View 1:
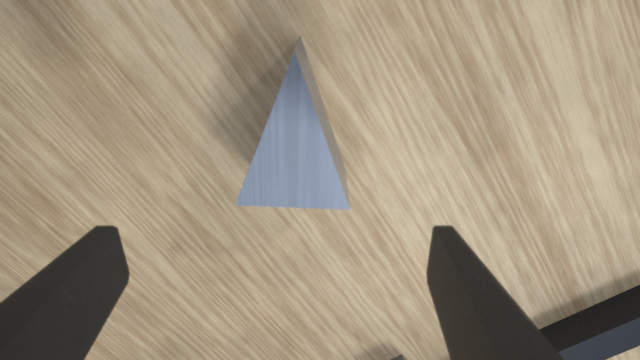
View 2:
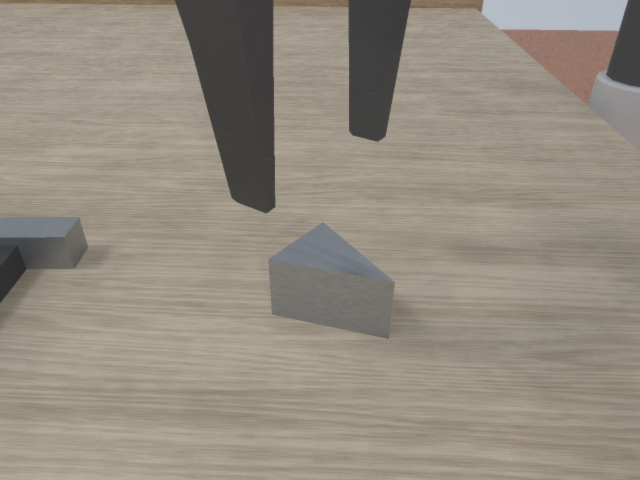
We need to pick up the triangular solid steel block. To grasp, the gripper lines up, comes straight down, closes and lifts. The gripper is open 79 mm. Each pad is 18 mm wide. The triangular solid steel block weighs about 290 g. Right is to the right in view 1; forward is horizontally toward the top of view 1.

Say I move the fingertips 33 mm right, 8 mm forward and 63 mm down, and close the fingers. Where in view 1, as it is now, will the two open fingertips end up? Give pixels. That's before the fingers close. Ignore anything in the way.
(274, 135) and (480, 134)

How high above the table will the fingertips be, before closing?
11 mm

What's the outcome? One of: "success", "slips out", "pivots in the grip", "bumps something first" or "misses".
bumps something first
